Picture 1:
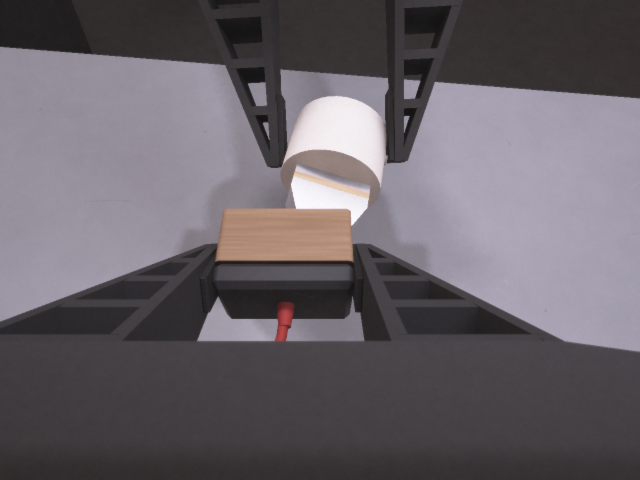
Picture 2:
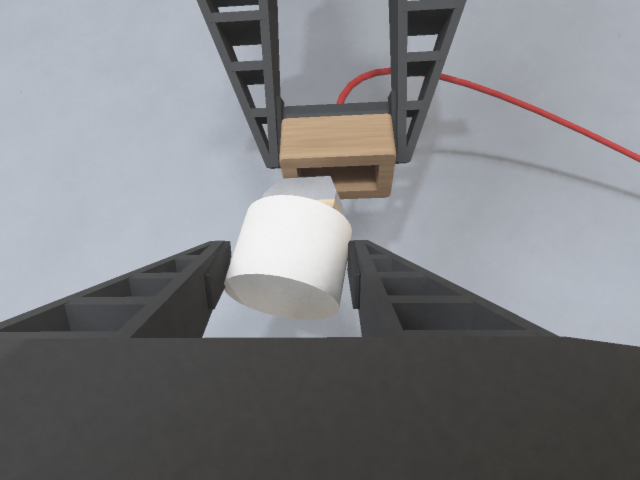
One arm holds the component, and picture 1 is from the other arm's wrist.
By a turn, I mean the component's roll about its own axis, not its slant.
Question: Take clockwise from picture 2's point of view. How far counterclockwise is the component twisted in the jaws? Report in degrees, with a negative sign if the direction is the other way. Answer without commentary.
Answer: +17.1
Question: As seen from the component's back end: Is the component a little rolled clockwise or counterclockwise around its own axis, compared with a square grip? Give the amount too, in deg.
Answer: Counterclockwise, 17.1°
